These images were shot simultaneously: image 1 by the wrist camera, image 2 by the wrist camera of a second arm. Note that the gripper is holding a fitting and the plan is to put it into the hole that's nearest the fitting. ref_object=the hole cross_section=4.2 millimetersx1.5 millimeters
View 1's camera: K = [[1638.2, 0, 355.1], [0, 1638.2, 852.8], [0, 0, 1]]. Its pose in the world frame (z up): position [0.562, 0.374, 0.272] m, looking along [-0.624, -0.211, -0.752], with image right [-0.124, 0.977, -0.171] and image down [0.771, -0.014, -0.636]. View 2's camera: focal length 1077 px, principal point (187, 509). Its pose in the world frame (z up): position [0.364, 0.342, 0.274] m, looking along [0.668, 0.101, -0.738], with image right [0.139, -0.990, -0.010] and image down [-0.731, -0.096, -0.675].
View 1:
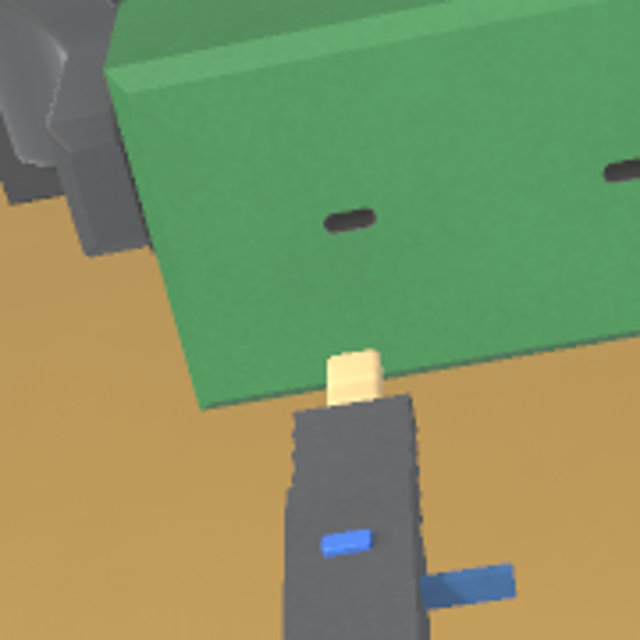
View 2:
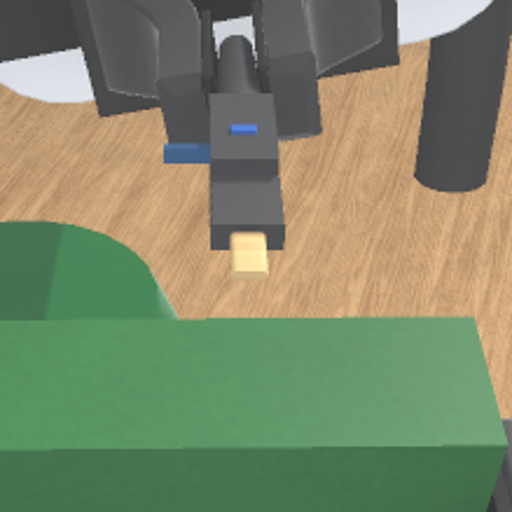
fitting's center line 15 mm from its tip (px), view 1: (356, 490)
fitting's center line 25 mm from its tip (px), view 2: (242, 158)
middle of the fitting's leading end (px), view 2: (250, 275)
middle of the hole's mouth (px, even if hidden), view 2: (261, 427)
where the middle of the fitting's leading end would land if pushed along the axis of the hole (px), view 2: (261, 427)
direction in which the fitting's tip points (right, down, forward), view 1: [-0.01, -0.77, 0.64]
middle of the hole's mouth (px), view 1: (350, 221)

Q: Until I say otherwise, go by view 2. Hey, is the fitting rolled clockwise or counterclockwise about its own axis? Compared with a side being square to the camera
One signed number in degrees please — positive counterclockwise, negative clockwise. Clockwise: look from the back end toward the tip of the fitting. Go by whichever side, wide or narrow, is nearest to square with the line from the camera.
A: 5
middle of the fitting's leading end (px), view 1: (353, 360)
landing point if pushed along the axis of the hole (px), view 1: (350, 220)
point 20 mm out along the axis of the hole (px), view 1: (352, 344)

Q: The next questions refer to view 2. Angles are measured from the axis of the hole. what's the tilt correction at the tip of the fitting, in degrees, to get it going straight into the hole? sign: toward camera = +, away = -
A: -4°
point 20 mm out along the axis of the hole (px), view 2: (251, 289)

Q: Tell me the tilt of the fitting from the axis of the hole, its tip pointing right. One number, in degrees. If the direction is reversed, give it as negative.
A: 0

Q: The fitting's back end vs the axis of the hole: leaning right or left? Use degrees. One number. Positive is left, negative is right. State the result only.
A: 0

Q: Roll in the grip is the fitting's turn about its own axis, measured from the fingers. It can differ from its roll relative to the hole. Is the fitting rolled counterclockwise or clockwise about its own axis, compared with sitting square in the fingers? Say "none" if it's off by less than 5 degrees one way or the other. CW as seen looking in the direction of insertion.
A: counterclockwise
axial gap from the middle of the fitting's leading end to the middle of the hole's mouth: 22 mm
